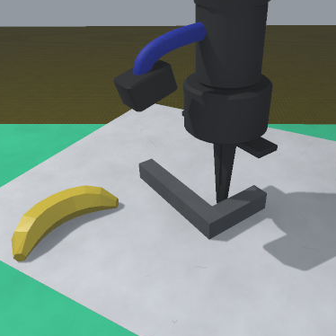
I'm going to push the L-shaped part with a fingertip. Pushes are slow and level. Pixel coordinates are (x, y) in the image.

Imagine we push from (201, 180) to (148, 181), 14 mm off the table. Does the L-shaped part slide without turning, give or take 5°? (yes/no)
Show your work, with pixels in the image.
In the image, it goes mostly left.
The center of mass is at (195, 198).
The push's line passes above the center of mass.
Pushing left, above the center of mass, turns it counterclockwise.
Answer: no
